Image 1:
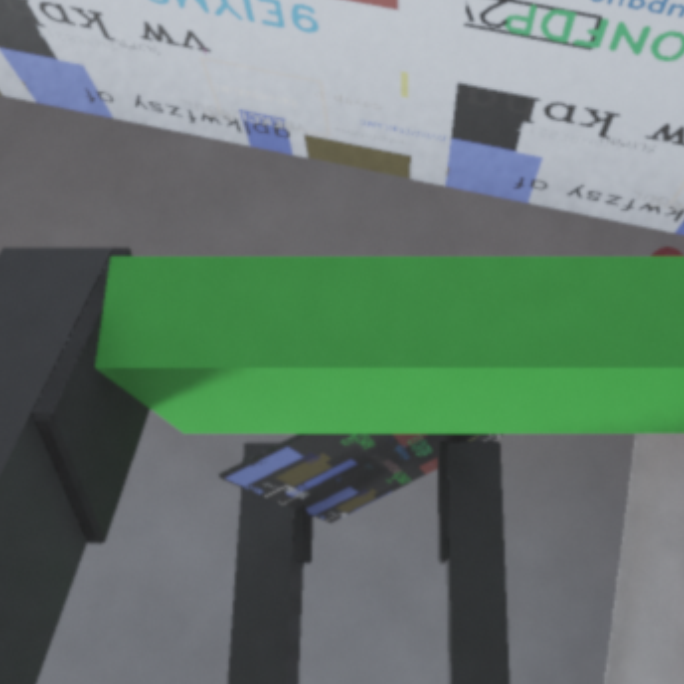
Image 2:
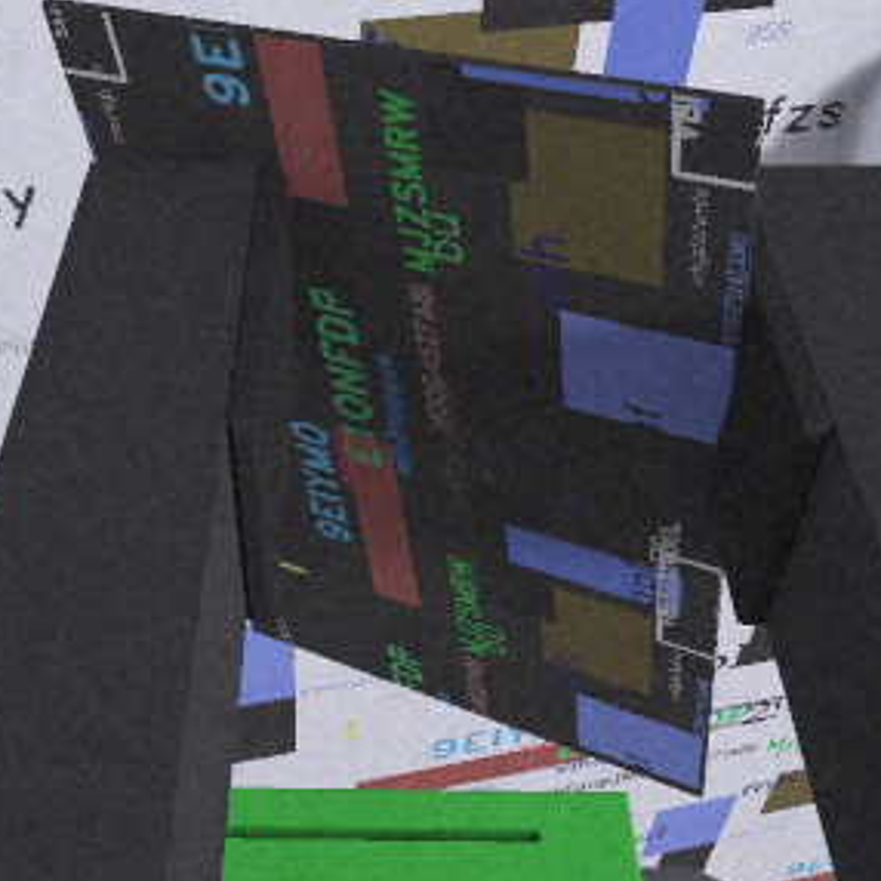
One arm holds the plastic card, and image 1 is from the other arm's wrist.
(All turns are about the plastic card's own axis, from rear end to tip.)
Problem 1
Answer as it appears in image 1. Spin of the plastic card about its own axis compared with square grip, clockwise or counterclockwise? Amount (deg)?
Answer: 25 degrees counterclockwise

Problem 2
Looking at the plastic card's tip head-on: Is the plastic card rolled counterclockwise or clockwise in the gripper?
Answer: Counterclockwise

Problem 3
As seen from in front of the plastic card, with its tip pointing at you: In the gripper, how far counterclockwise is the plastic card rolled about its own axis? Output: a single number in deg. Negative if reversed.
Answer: 25

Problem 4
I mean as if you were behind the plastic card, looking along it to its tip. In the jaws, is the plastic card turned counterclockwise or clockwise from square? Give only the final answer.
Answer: Clockwise
